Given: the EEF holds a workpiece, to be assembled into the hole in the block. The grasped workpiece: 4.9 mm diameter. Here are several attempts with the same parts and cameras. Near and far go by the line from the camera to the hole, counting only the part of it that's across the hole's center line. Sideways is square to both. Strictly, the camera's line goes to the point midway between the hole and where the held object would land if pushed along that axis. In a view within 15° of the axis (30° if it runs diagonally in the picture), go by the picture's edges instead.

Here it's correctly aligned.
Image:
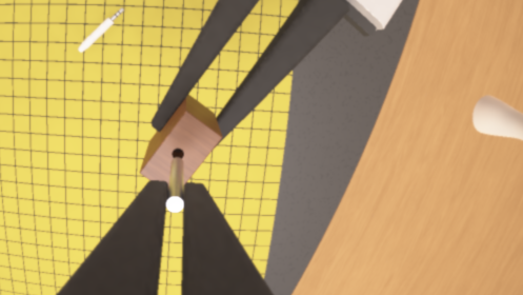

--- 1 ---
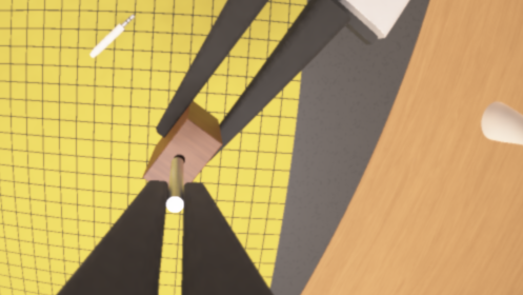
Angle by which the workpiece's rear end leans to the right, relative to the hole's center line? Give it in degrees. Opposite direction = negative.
2
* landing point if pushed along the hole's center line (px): (179, 150)

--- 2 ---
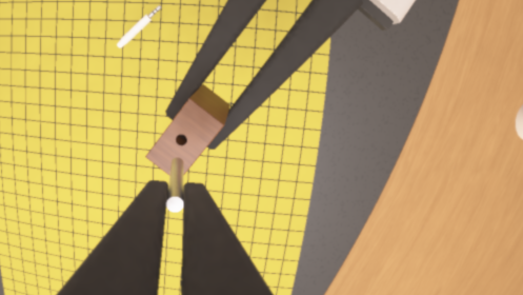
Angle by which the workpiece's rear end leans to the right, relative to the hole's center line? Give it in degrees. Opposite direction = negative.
8
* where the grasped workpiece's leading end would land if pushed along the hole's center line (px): (185, 149)

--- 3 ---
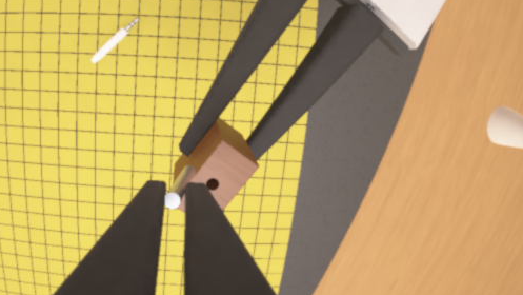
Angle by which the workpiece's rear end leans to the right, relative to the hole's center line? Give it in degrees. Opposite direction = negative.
-7
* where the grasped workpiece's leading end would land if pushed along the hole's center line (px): (189, 170)

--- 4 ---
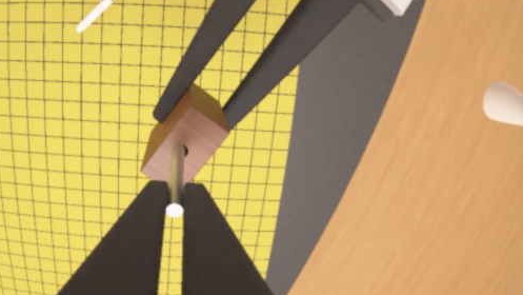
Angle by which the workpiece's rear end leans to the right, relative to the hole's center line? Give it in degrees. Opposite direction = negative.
0
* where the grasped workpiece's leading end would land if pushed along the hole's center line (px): (178, 149)

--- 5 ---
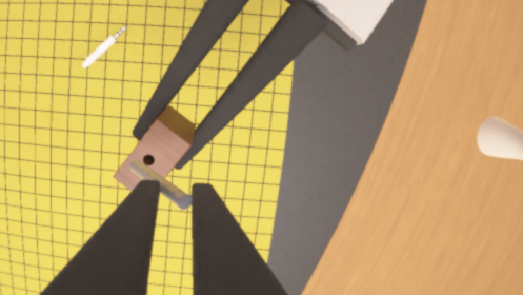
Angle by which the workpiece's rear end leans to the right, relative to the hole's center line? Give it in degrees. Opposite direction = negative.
32
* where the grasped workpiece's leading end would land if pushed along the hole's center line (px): (145, 152)

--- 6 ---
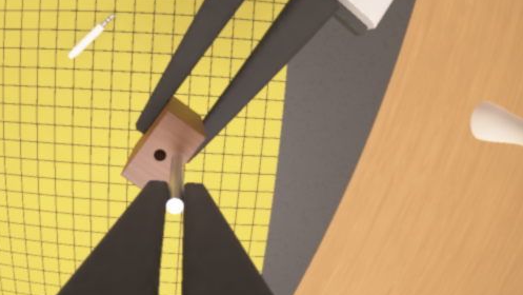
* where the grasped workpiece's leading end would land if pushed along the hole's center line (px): (177, 155)
